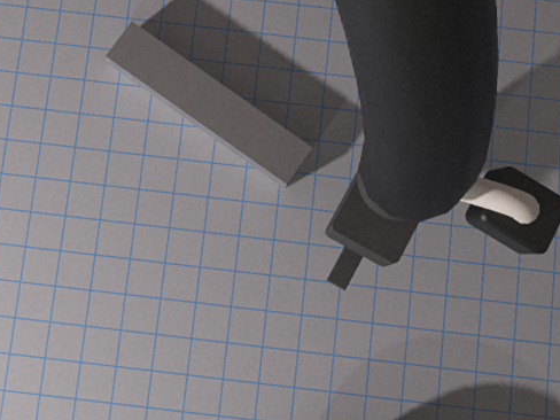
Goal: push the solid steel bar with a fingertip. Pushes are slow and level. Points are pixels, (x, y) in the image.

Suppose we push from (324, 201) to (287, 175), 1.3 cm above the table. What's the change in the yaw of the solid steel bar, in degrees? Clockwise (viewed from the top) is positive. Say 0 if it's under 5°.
0
